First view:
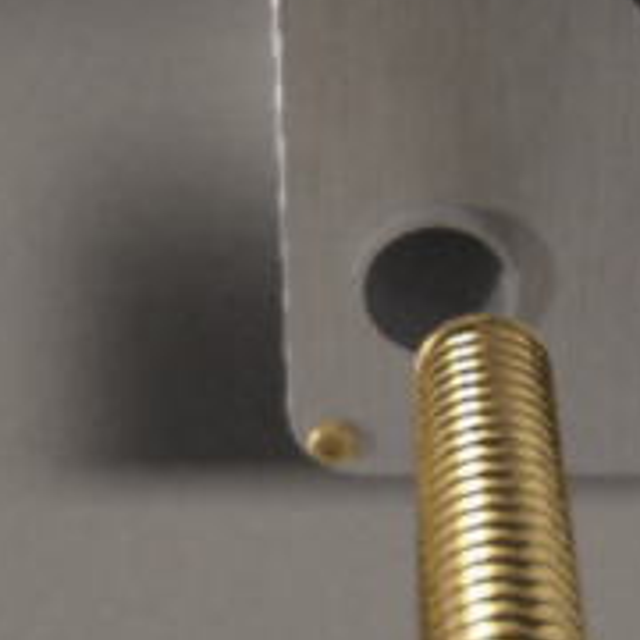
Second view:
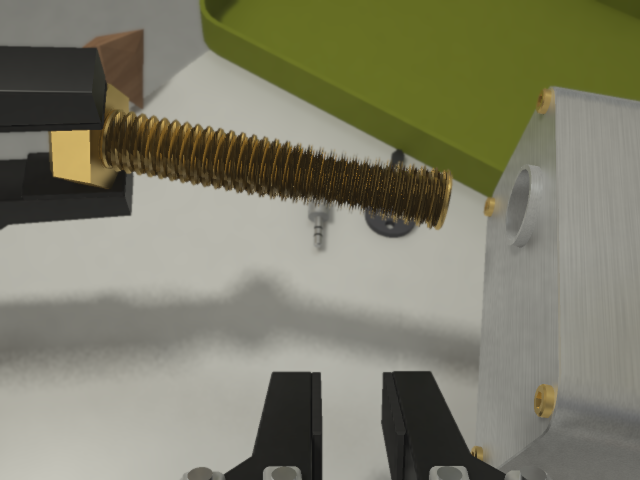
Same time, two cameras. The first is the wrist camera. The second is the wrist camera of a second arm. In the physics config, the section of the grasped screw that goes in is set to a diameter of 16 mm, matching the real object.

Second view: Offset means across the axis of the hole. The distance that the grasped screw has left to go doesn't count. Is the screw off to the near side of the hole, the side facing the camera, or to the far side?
far
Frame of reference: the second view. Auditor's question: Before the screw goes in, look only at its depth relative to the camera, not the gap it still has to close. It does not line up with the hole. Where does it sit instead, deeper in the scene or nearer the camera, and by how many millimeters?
Deeper in the scene, 5 mm
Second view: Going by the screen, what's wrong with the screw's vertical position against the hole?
It's low
